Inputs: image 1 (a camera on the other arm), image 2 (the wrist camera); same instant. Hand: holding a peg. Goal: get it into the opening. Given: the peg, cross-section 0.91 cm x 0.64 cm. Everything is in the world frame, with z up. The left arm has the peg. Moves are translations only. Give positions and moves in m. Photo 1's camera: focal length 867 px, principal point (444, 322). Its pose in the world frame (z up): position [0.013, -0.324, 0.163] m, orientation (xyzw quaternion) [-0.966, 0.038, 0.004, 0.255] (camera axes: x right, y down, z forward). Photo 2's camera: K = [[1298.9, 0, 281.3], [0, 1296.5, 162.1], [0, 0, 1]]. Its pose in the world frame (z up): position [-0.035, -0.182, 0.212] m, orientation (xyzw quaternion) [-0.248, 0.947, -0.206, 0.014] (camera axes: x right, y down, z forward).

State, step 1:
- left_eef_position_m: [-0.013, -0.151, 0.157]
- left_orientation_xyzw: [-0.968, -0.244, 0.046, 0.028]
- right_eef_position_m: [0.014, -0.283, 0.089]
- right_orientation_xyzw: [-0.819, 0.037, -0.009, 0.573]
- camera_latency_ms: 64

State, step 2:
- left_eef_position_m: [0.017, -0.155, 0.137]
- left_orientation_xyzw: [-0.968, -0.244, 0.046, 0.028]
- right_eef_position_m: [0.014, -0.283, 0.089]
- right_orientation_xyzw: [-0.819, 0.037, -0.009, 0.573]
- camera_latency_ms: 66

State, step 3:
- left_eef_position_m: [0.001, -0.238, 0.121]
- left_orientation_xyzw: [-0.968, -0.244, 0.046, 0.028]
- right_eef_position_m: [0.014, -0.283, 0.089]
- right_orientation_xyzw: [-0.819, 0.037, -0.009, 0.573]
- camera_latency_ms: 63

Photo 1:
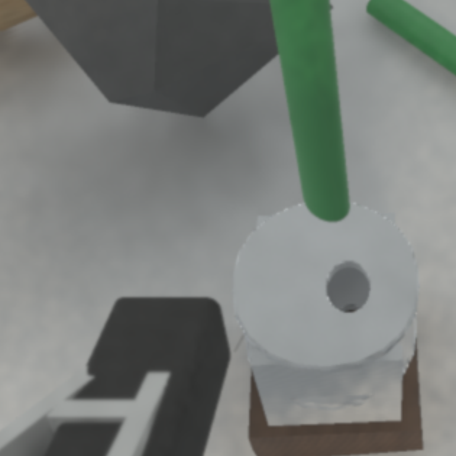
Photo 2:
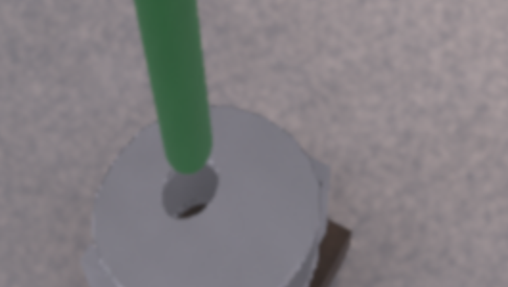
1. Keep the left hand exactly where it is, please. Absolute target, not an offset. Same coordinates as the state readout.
[0.001, -0.238, 0.121]

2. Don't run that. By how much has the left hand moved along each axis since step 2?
[-0.016, -0.083, -0.016]

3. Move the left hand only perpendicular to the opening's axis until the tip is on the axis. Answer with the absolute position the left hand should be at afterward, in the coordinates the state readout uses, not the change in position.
[0.003, -0.240, 0.121]
